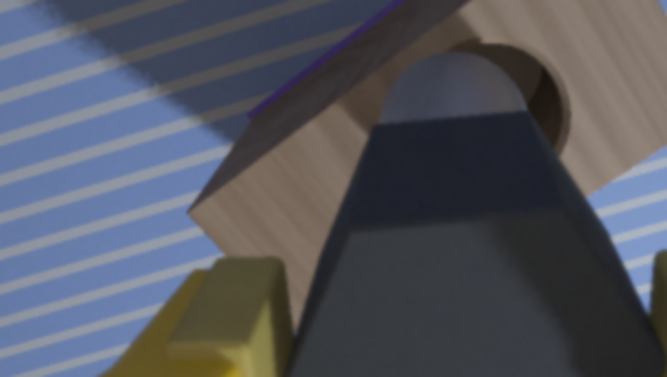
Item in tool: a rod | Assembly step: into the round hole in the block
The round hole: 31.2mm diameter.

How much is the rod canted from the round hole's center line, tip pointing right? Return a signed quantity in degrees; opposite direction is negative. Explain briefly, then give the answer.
Tip at (454, 126)
50 mm back along its center line: (459, 201)
If it were straight, that would be at (454, 211)
The difference has a component of 5.8 px right
At about 6.17 px/mm, that's 5.8 / 6.17 = 0.9 mm
Its back end leans asin(0.9 / 50) = 1° that way, so its tip points left
Answer: -1
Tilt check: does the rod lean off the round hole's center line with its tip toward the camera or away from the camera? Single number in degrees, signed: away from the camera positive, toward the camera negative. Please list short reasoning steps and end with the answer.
If it were straight, the rod would be seen about 15° from end-on
It's seen about 14° from end-on
Its back end leans 15 - 14 = 1° toward the camera, so its tip points away from the camera
Answer: +1
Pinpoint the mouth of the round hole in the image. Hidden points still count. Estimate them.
(491, 120)
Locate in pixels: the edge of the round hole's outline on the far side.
(495, 190)
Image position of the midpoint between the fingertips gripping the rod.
(471, 333)
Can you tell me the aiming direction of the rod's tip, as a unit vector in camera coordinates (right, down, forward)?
[-0.05, -0.48, 0.88]
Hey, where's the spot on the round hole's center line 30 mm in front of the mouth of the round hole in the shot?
(497, 164)
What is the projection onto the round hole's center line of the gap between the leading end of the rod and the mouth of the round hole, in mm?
3.7 mm
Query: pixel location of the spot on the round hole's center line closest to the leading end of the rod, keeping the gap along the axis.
(491, 125)
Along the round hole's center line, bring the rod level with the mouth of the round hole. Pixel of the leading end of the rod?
(454, 121)
